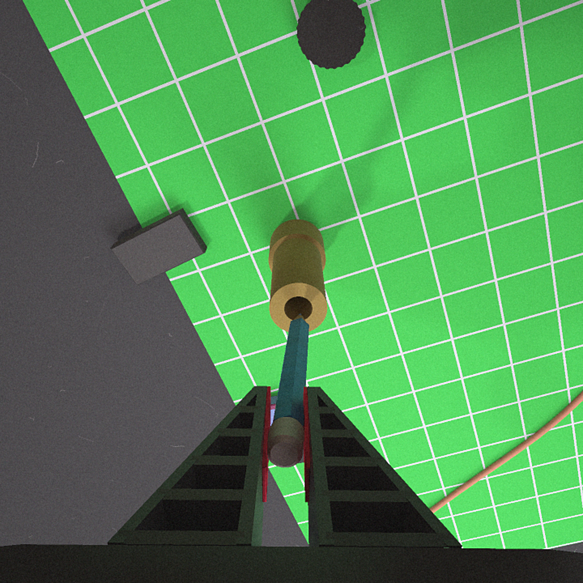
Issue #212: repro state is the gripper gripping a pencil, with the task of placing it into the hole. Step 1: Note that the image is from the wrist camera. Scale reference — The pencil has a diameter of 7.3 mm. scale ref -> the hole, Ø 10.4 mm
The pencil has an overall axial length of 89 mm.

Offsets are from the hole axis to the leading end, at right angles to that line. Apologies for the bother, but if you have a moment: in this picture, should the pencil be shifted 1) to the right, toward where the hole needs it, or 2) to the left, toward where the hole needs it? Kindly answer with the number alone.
2
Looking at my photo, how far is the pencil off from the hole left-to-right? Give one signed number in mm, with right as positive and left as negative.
+0.7 mm
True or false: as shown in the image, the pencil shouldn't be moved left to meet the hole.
False
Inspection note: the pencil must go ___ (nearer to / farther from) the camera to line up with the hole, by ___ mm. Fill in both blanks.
Nearer to, 1.0 mm
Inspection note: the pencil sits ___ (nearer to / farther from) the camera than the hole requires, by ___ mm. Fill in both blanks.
Farther from, 1.0 mm
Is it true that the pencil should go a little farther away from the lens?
No
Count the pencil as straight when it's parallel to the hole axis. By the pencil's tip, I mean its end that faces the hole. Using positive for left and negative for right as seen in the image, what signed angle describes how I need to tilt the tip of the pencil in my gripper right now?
3°
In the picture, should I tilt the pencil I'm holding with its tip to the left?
Yes
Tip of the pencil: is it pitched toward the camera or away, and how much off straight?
Away, 13°
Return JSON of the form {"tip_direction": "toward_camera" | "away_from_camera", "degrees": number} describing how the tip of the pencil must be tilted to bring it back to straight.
{"tip_direction": "toward_camera", "degrees": 13}
